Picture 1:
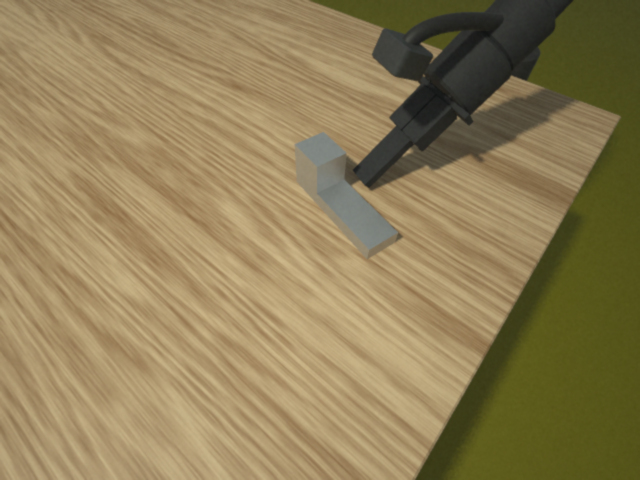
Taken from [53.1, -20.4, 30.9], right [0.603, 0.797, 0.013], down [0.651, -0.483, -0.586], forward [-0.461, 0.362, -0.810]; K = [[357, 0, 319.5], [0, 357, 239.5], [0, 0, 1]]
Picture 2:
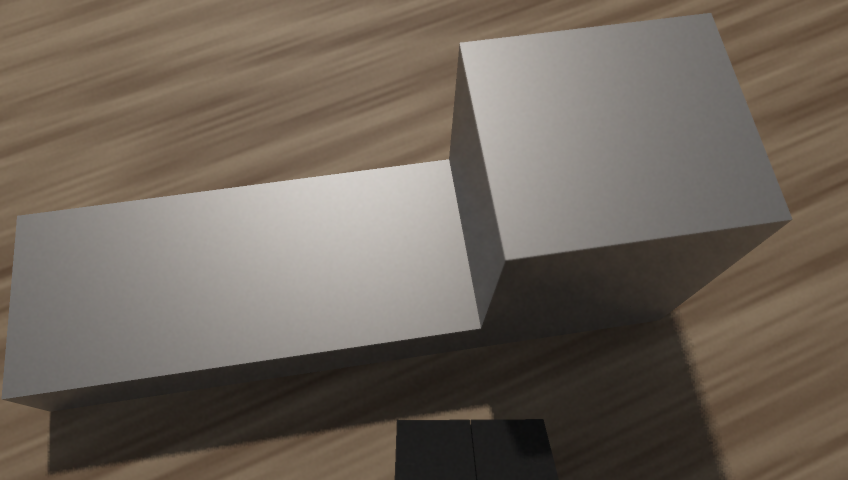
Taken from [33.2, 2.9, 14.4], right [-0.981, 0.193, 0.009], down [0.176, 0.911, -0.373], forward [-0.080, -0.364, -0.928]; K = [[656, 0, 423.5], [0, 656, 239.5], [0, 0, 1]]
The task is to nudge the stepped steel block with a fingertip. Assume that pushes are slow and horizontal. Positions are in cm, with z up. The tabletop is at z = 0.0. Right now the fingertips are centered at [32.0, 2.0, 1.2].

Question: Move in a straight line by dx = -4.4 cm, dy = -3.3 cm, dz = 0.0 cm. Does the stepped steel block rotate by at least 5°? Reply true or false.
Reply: true

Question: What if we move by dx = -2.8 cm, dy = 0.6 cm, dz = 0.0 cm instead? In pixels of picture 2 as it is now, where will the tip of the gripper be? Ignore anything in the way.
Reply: [615, 446]
